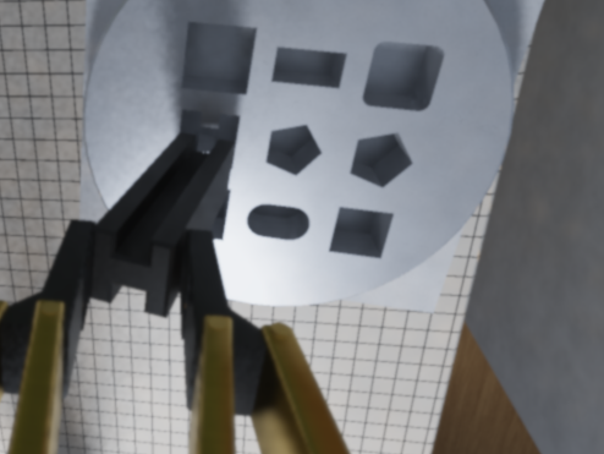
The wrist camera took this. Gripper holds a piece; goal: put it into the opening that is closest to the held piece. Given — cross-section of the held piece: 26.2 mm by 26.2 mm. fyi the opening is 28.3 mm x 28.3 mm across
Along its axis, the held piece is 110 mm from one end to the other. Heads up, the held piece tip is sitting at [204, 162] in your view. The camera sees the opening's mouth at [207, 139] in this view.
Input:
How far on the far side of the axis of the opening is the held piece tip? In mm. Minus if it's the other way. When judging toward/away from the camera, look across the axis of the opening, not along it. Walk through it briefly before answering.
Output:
Tip at [204, 162], opening at [207, 139]
Gap along the axis ≈ 15.8 mm
Pushed straight in, it lands at [205, 150]
Its miss has a component of 10.9 px farther from the camera
Scale that way ≈ 1.9 px/mm
Offset = 10.9 / 1.9 = 5.7 mm
=> 5.7
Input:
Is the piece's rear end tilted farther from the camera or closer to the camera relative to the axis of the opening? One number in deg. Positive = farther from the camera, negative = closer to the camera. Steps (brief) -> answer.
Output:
Tip at [204, 162]
50 mm back along its center line: [177, 202]
If it were straight, that would be at [199, 209]
The difference has a component of 4.6 px closer to the camera
At about 2.26 px/mm, that's 4.6 / 2.26 = 2.0 mm
Its rear end leans asin(2.0 / 50) = 2° that way, so its tip points farther from the camera
=> -2
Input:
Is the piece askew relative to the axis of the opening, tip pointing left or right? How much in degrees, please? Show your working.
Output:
Tip at [204, 162]
50 mm back along its center line: [177, 202]
If it were straight, that would be at [199, 209]
The difference has a component of 22.0 px left
At about 2.53 px/mm, that's 22.0 / 2.53 = 8.7 mm
Its rear end leans asin(8.7 / 50) = 10° that way, so its tip points right
=> 10° right
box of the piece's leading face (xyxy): [177, 135, 232, 189]
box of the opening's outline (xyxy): [176, 109, 240, 169]
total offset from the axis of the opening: 5.7 mm
